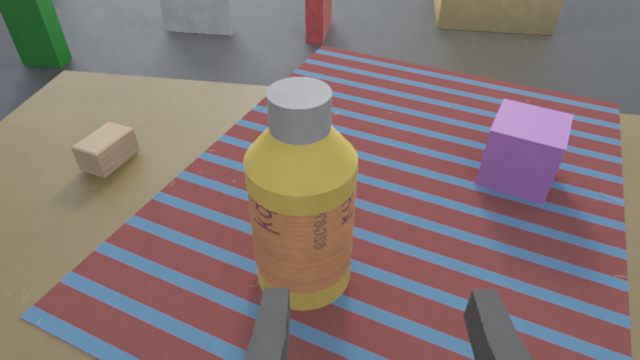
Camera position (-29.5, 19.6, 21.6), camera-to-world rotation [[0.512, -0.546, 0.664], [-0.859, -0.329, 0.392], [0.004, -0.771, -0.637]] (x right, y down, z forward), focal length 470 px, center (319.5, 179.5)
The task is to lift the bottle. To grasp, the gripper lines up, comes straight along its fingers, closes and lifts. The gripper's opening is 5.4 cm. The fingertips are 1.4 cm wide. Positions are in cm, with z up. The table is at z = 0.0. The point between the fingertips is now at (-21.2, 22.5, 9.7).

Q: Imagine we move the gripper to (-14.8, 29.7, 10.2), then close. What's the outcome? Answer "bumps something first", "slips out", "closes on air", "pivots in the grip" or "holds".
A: holds

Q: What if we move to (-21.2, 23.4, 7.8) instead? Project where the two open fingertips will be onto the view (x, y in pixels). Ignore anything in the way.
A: (269, 324) and (429, 325)

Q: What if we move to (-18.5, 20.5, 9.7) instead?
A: (384, 268) and (550, 269)

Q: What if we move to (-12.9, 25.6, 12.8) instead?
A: (336, 74) and (470, 75)

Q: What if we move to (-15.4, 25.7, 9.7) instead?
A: (302, 168) and (433, 169)
